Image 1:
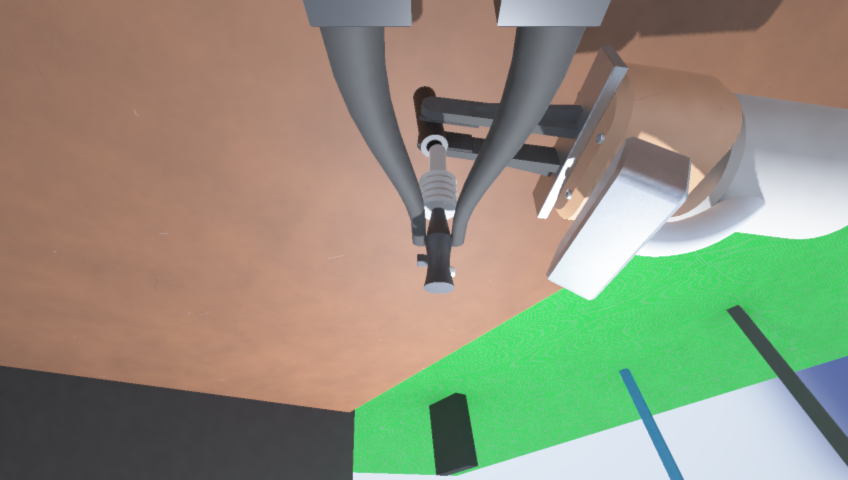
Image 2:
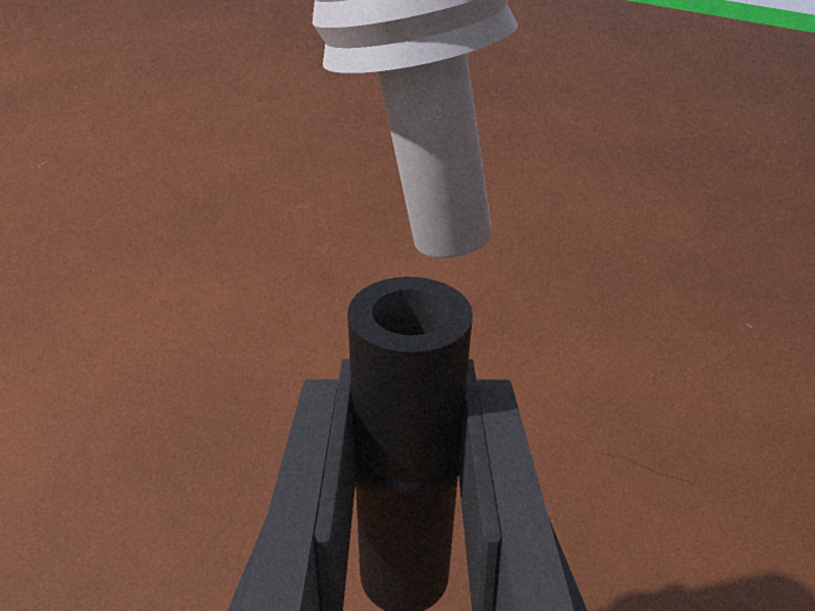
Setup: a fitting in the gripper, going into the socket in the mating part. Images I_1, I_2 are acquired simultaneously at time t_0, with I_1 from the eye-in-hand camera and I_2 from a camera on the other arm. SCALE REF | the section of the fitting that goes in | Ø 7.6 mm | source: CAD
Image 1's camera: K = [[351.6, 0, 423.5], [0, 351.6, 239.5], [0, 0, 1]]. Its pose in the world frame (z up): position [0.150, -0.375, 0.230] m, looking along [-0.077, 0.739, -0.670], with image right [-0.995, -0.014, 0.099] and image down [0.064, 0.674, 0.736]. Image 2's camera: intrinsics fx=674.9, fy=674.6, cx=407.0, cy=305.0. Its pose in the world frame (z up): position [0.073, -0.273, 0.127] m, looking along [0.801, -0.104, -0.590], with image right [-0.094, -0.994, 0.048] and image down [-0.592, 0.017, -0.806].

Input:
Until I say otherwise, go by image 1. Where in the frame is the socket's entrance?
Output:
(434, 146)

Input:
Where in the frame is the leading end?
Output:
(437, 150)

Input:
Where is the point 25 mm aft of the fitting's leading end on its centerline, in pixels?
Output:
(438, 194)

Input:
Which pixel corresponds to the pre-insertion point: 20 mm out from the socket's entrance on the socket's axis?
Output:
(439, 173)

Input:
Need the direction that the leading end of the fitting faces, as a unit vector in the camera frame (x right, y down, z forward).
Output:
[0.01, -0.87, 0.49]

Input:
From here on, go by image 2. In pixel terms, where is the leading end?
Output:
(453, 239)

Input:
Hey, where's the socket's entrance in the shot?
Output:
(410, 311)

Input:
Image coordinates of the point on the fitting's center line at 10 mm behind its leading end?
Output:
(435, 140)

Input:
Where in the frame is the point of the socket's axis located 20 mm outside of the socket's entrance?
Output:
(414, 126)

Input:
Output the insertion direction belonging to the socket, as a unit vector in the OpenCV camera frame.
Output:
[-0.01, 0.81, 0.59]

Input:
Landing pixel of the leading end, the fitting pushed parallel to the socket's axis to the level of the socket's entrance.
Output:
(449, 311)

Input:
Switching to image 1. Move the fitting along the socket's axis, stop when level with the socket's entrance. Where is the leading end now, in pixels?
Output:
(435, 139)

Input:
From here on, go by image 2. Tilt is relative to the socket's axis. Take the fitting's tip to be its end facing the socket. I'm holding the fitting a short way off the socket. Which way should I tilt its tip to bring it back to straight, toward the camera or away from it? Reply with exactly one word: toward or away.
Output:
away

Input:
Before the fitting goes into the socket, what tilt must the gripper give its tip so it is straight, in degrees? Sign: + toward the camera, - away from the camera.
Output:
-4.3°

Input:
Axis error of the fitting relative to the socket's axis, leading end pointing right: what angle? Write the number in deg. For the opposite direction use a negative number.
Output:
12.2

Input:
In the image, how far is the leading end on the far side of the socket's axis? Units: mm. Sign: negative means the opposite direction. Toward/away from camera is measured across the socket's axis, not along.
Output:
0
